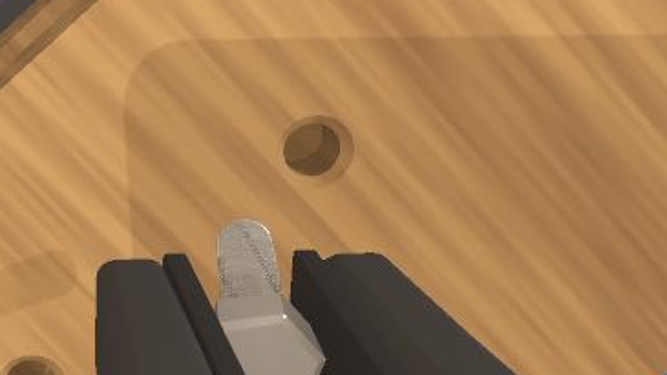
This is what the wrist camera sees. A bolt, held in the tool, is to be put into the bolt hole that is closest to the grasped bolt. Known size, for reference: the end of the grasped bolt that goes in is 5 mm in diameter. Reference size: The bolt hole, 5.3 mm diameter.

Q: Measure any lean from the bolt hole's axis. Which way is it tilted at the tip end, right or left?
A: right
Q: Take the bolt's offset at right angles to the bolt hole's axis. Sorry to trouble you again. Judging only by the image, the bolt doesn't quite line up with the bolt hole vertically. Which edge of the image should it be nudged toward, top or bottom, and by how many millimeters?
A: Top, 6.3 mm
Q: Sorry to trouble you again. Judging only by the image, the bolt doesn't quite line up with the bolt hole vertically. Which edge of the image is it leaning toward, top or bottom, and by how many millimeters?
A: Bottom, 6.3 mm
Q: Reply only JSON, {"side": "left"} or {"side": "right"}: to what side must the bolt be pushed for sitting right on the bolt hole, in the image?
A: {"side": "right"}
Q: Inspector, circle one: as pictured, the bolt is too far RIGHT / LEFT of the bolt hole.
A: Left
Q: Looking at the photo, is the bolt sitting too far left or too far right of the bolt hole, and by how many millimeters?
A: Too far left, 8.1 mm
